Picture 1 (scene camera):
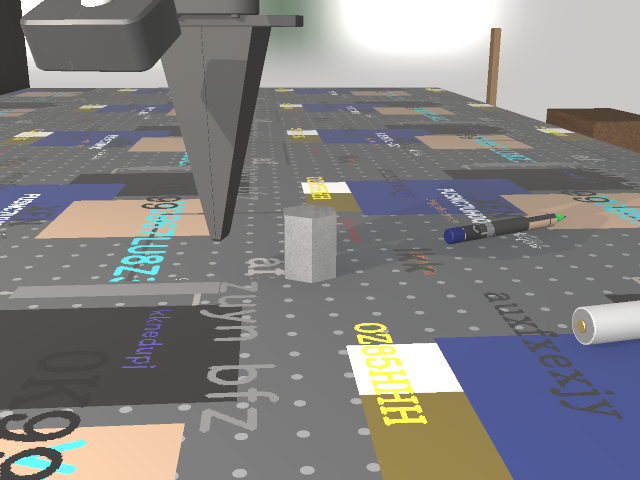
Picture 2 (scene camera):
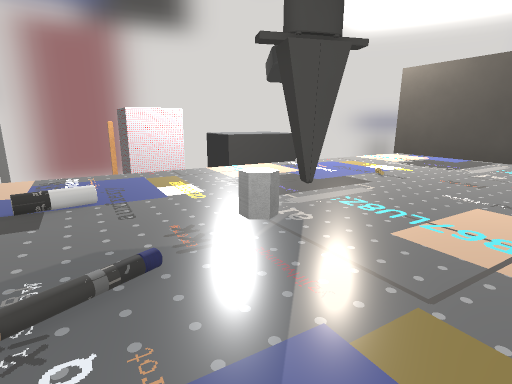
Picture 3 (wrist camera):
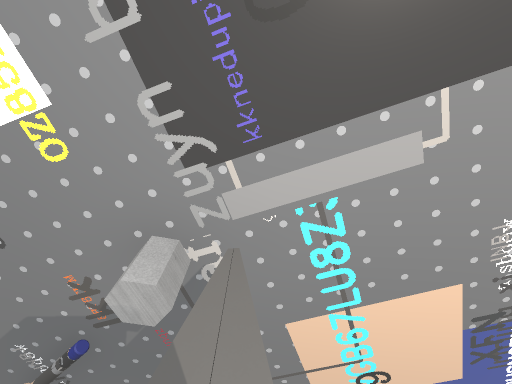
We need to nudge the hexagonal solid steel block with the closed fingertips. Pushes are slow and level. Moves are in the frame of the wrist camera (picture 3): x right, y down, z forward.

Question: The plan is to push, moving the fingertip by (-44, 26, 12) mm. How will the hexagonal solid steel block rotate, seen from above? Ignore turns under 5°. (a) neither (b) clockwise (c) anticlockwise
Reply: b

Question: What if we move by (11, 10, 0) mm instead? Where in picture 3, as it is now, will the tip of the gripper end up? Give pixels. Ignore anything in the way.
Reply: (254, 276)
